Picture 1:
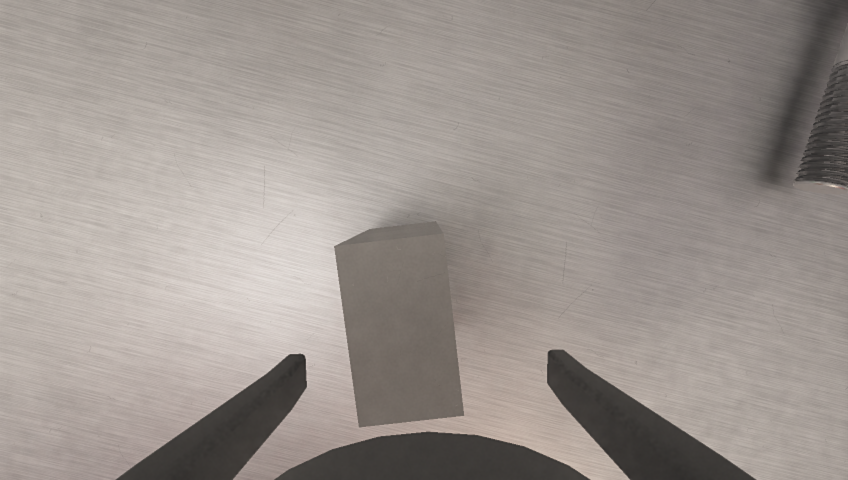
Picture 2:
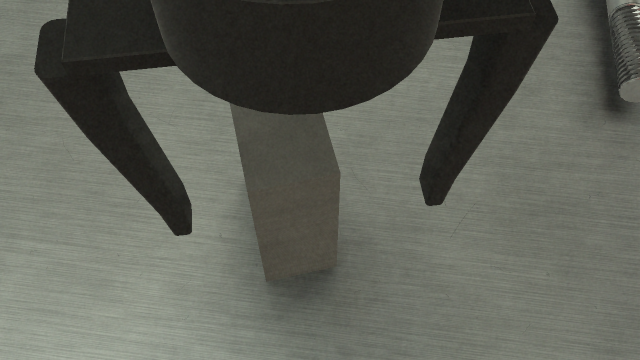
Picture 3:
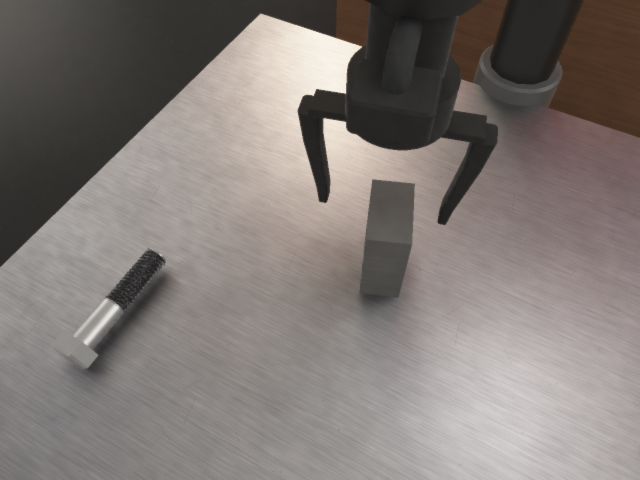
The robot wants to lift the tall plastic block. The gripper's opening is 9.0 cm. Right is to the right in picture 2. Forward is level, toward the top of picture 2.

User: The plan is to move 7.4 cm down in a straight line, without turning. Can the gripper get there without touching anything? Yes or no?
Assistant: No
